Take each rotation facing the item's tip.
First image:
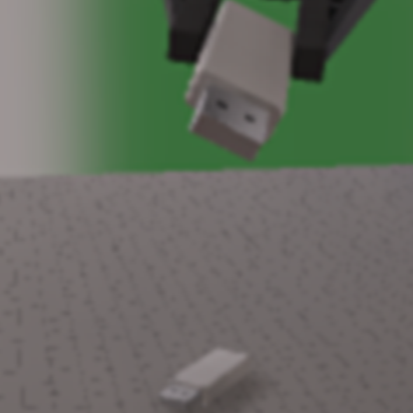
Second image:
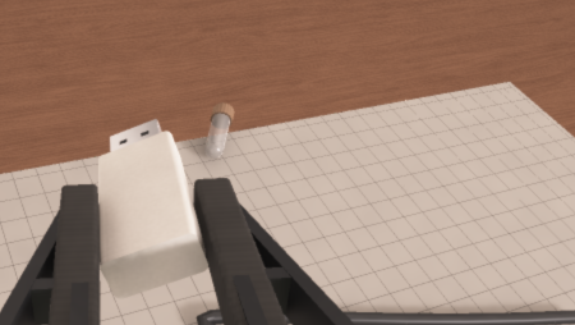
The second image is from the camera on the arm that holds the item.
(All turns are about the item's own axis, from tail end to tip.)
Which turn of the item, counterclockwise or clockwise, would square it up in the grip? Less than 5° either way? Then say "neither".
counterclockwise
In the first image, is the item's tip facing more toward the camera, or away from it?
toward
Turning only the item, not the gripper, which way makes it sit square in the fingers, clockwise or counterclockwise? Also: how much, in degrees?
counterclockwise, 20°
